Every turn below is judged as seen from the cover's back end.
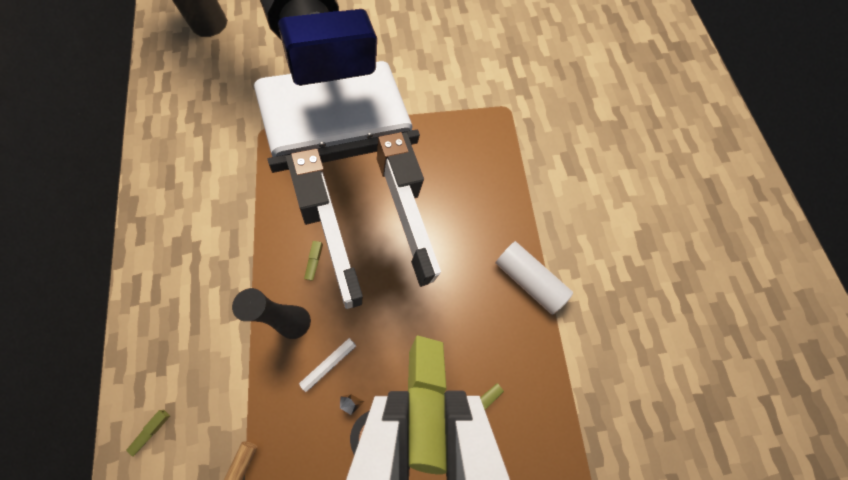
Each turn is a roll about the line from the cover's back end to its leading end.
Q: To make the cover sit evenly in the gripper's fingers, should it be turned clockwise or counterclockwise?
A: Counterclockwise

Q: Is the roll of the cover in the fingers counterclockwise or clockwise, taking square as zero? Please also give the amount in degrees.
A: Clockwise, 20°
